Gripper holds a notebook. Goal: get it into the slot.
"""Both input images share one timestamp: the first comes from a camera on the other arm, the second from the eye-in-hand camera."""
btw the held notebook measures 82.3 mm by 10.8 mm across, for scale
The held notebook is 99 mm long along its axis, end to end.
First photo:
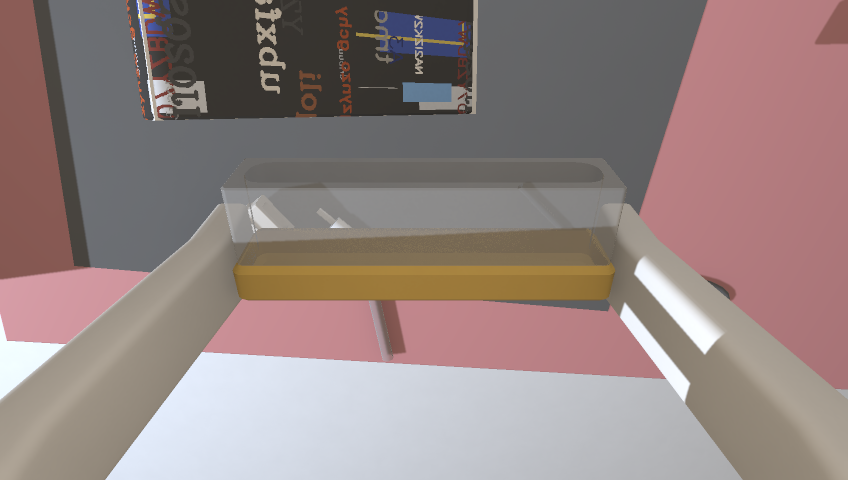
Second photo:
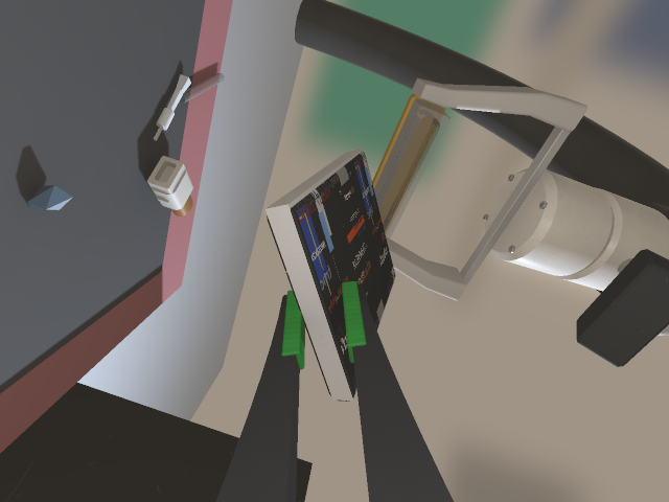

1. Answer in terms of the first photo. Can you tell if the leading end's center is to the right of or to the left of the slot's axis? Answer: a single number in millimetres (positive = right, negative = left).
-19.8
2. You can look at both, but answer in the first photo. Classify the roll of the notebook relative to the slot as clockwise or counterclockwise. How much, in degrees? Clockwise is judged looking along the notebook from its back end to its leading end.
38° counterclockwise
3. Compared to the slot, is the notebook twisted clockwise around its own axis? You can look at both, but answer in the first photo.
no
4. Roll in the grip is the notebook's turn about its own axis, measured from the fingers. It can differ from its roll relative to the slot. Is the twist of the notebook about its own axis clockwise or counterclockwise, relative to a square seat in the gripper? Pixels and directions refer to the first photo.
counterclockwise
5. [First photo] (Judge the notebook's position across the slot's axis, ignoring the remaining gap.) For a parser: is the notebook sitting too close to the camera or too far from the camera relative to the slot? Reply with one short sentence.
It is too far from the camera.
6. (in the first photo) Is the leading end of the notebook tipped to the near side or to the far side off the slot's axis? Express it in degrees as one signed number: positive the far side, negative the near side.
-16
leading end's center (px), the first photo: (337, 116)
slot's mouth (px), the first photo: (423, 171)
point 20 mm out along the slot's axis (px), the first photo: (423, 85)
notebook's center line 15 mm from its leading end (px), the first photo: (333, 49)
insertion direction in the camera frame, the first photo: [0.00, 0.86, 0.52]
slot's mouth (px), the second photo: (399, 186)
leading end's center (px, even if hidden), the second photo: (372, 219)
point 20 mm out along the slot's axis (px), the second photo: (403, 200)
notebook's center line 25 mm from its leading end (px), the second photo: (362, 236)
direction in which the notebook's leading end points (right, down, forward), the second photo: [0.30, -0.40, 0.86]
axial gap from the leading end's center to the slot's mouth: 10.4 mm
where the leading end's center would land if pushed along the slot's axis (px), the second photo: (371, 211)
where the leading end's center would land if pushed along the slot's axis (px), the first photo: (340, 157)
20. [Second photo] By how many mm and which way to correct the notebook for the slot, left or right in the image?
19.0 mm right
